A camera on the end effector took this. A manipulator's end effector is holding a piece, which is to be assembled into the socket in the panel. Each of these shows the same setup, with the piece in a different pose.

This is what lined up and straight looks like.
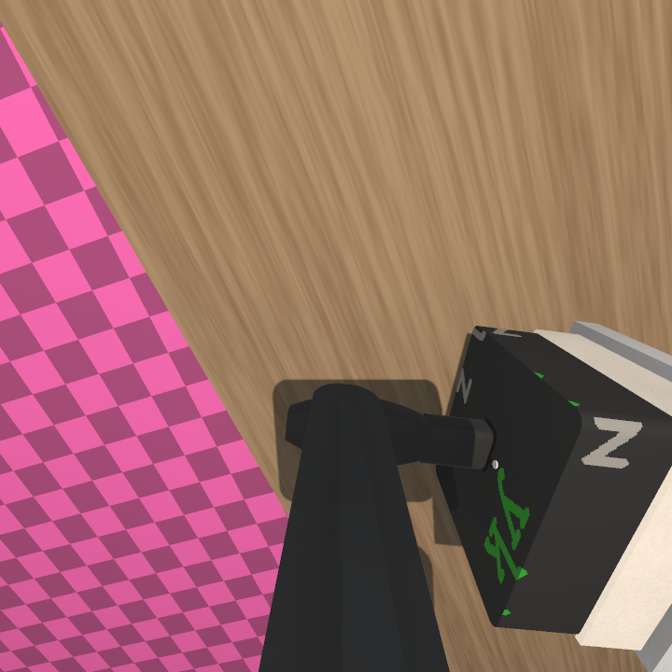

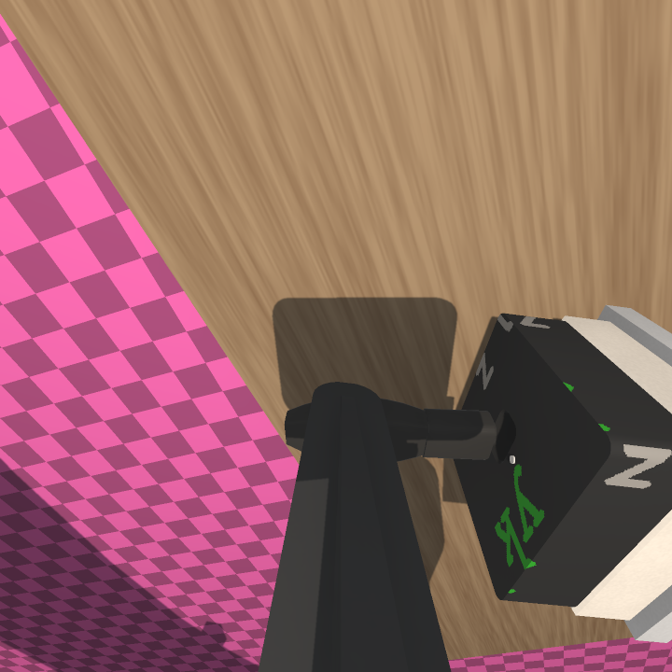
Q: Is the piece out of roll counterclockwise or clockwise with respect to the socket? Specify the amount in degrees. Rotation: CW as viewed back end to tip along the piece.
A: 1° clockwise
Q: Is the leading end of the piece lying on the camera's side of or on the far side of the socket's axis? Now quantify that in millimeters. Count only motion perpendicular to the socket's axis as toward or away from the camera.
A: 5 mm to the camera's side
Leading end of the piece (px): [487, 435]
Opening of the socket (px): [501, 436]
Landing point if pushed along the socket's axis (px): [510, 437]
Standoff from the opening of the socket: 6 mm

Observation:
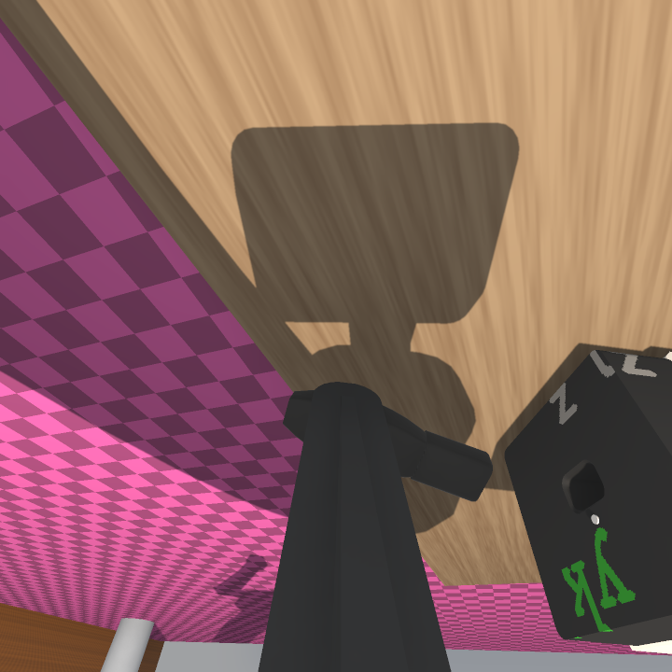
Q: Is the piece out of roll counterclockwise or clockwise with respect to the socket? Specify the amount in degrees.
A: 24° counterclockwise
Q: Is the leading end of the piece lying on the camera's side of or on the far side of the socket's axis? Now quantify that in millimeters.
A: 0 mm
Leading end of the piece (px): [481, 477]
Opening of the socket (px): [581, 486]
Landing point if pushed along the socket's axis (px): [582, 488]
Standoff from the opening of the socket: 26 mm
